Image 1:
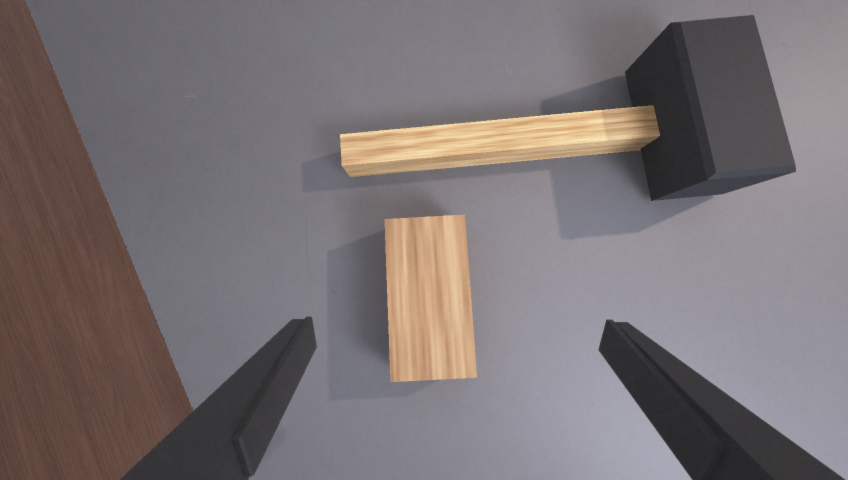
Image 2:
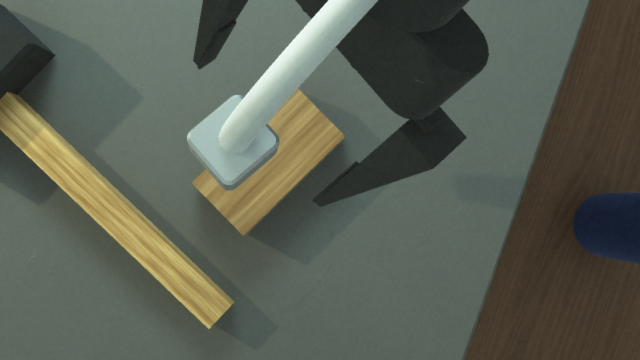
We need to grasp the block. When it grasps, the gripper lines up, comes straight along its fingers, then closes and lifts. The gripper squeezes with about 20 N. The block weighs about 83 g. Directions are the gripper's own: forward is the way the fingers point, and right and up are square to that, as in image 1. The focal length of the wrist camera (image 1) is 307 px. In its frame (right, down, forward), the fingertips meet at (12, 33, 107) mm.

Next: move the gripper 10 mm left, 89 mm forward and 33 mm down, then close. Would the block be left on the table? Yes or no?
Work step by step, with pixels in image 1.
Open fingertips: (352, 285) and (504, 286)
Their height above the table: 10 mm
Way in: clear.
The fingers overlap it by 26 mm from their tips.
Width at the pads: 50 mm
Once gripped, the pads press on it head-on.
Weight: about 83 g
Center of mass: (429, 294)
The pads can hold that.
Answer: No

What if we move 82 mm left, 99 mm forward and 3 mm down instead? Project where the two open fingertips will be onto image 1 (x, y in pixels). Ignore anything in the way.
(244, 236) and (395, 237)

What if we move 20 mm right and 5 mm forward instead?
(375, 323) and (651, 326)

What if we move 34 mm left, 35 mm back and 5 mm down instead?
(137, 433) and (533, 440)

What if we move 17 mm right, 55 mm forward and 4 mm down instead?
(384, 269) and (577, 270)

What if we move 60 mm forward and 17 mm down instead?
(356, 285) and (538, 287)

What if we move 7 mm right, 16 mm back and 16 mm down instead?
(326, 404) and (639, 408)

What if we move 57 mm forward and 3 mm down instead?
(353, 265) and (543, 266)

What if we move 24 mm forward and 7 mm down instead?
(336, 310) and (569, 312)
